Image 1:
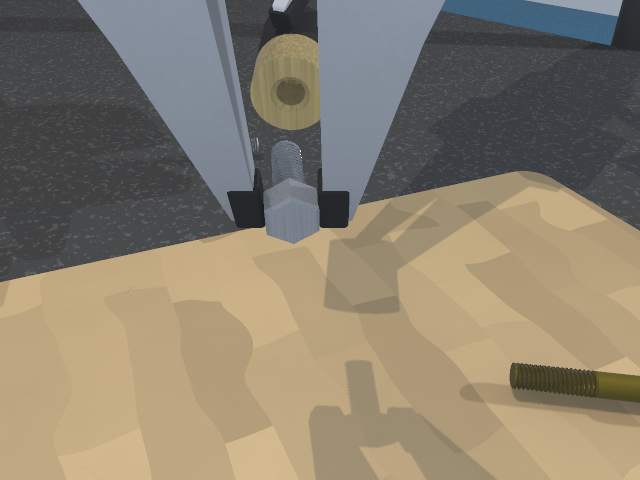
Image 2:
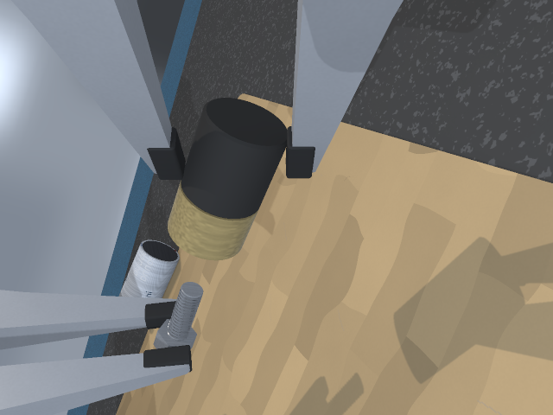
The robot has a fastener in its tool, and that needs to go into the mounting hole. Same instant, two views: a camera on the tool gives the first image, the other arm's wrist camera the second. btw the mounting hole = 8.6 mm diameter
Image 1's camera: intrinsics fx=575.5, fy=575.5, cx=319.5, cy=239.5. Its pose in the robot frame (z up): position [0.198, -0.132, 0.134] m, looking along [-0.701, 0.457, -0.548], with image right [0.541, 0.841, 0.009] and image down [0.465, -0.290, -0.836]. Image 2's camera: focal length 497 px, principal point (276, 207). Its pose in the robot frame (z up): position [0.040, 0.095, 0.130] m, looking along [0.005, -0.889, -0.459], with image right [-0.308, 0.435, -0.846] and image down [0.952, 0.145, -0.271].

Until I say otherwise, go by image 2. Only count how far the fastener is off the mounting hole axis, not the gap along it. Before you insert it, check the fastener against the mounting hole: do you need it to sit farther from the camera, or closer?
Closer
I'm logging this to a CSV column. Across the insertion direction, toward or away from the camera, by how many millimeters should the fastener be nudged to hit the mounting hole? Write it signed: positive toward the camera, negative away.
0.7
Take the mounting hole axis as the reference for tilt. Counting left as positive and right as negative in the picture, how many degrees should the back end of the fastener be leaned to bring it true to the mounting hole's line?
2°
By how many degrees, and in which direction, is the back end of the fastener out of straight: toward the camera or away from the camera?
6°, toward the camera
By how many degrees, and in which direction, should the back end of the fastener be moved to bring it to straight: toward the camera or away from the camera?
6°, away from the camera
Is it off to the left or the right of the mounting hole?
right
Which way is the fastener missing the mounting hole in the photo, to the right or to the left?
It's missing it to the right.
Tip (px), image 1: (285, 152)
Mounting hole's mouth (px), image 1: (290, 95)
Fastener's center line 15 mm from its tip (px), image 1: (289, 186)
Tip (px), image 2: (192, 289)
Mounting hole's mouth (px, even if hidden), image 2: (206, 231)
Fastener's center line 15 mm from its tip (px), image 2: (181, 320)
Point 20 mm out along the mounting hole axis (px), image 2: (189, 275)
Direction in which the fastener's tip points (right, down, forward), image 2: [0.33, -0.82, -0.47]
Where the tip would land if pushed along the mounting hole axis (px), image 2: (214, 233)
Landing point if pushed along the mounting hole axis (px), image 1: (290, 102)
